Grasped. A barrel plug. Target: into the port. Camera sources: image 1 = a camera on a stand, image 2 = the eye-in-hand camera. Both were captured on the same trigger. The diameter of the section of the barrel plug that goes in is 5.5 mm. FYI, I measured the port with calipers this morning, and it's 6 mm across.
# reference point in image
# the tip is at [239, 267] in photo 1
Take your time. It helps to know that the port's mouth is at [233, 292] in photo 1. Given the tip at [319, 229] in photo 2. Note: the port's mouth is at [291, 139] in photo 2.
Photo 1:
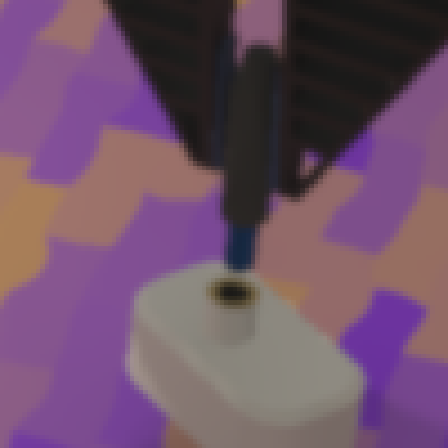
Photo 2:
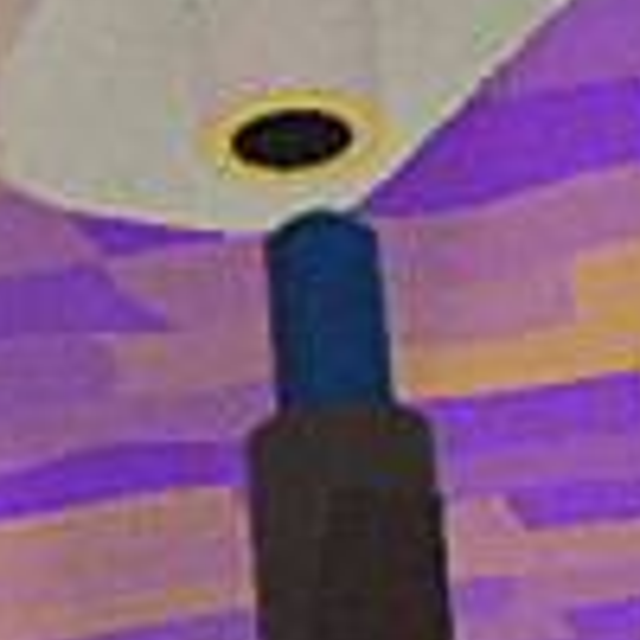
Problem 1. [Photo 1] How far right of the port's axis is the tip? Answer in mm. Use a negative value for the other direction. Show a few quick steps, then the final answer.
Tip at [239, 267], port at [233, 292]
Gap along the axis ≈ 4.9 mm
Pushed straight in, it lands at [236, 290]
Its miss has a component of 2.5 px right
Scale that way ≈ 5.84 px/mm
Offset = 2.5 / 5.84 = 0.4 mm
Final answer: +0.4
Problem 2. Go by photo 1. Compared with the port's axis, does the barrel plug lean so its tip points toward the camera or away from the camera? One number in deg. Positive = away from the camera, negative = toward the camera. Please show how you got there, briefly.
If it were straight, the barrel plug would be seen about 54° from end-on
It's seen about 54° from end-on
Its rear end leans 54 - 54 = 0°
Final answer: 0
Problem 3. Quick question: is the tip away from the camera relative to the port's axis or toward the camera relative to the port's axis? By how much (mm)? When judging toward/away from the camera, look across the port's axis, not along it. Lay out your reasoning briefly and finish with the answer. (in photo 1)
Photo 1: tip at [239, 267], port at [233, 292]
Photo 2: tip at [319, 229], port at [291, 139]
Let g be the gap along the axis, d the offset away from photo 1's camera, and s the offset to the right in photo 1
s ≈ 0.4 mm
In photo 1 it looks 4.5 mm out along the axis: 0.8 g + 0.6 d = 4.5
In photo 2 it looks 0.9 mm across the axis (right is positive): 0.93 d + 0.35 s = 0.9
Solving: g = 5.0 mm, d = 0.8 mm
Final answer: 0.8 mm away
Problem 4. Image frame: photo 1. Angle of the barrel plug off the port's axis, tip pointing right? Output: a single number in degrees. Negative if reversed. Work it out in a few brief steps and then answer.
Tip at [239, 267]
30 mm back along its center line: [254, 117]
If it were straight, that would be at [259, 119]
The difference has a component of 5.3 px left
At about 6.13 px/mm, that's 5.3 / 6.13 = 0.9 mm
Its rear end leans asin(0.9 / 30) = 2° that way, so its tip points right
Final answer: +2
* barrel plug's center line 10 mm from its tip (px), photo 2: [336, 420]
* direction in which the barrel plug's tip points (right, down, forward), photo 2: [-0.07, -0.95, 0.32]
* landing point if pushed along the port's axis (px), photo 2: [311, 139]
